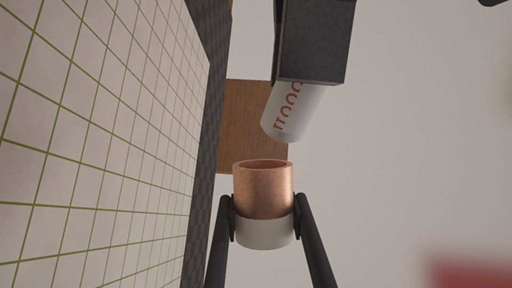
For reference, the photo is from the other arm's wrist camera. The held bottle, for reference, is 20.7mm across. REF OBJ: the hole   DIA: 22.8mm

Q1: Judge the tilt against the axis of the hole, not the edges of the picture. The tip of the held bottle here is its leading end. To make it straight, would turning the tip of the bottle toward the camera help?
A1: Yes
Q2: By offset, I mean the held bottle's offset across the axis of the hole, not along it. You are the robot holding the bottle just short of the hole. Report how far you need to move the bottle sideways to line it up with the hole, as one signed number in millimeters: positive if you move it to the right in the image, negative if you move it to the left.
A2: -8 mm
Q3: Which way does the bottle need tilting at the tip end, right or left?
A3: Right
